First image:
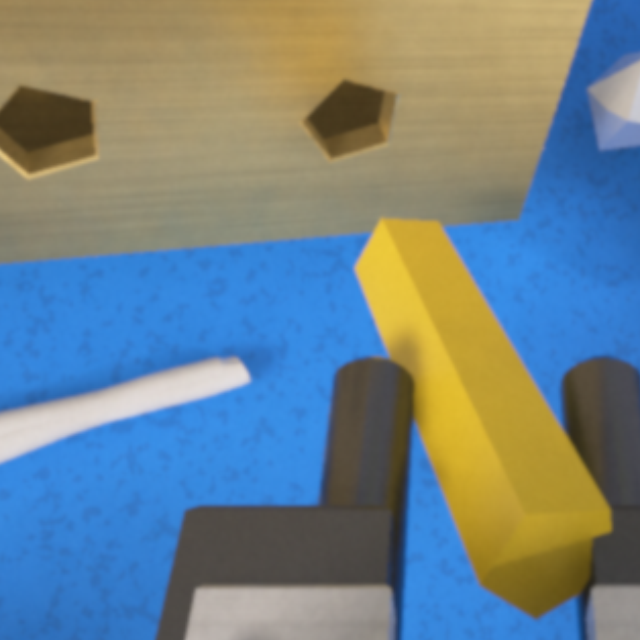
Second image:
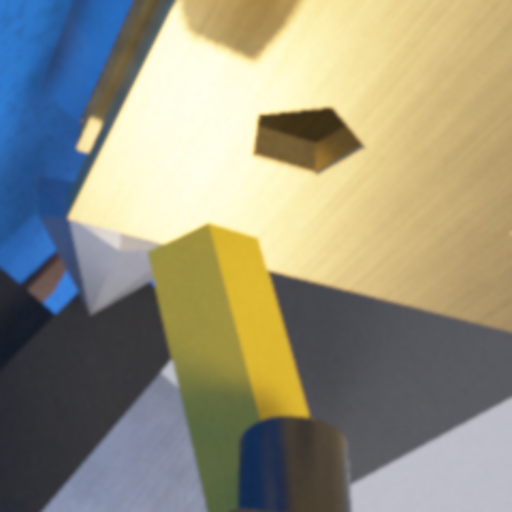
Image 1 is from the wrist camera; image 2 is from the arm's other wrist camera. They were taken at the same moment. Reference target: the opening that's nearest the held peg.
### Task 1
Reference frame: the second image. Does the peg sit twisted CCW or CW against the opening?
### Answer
It sits twisted 13° CCW.
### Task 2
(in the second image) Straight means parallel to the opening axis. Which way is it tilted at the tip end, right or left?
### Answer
left
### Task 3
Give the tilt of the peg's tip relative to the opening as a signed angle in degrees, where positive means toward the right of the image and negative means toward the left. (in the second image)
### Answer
-17°
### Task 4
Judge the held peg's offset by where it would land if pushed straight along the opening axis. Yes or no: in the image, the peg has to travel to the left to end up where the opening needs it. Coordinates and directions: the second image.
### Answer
No
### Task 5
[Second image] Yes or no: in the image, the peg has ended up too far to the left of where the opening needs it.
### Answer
Yes
